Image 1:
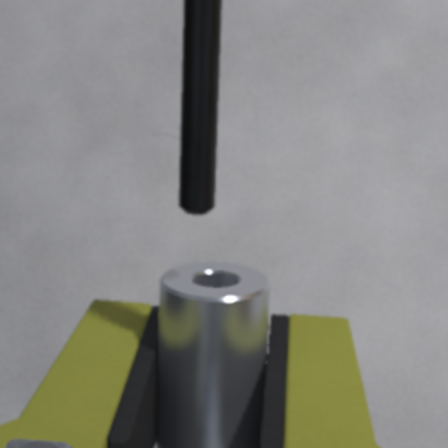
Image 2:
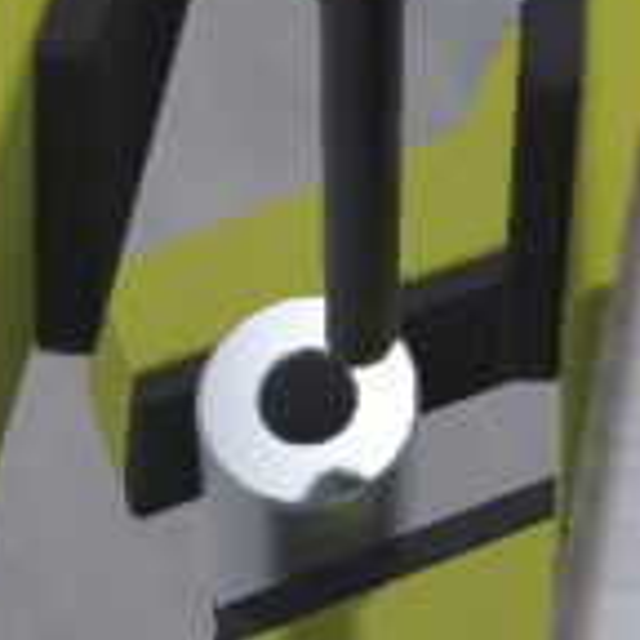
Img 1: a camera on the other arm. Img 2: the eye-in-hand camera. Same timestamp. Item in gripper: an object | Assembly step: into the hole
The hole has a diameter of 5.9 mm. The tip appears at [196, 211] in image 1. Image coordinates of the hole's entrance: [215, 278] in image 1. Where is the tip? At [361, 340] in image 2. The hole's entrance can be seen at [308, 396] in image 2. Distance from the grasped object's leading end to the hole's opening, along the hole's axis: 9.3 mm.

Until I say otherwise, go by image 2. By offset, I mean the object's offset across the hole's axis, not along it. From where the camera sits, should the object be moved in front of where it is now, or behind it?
behind
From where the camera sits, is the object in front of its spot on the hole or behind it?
in front
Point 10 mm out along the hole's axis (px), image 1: [218, 201]
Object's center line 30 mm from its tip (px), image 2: [362, 57]
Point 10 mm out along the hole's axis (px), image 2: [306, 317]
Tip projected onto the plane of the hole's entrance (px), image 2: [361, 413]
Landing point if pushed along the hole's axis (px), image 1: [194, 284]
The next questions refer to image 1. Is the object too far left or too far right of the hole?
left
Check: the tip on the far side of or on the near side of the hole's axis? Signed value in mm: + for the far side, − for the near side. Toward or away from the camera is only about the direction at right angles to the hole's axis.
-2.4
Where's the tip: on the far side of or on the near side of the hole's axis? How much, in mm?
Near side, 2.4 mm
